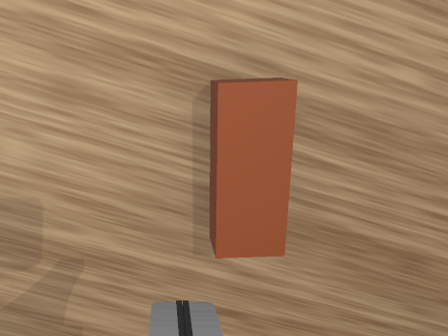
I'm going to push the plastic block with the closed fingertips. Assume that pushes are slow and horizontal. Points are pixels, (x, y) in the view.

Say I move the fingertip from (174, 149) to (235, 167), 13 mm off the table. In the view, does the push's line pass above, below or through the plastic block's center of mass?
Through it

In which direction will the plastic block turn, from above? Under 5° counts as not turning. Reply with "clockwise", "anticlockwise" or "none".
none
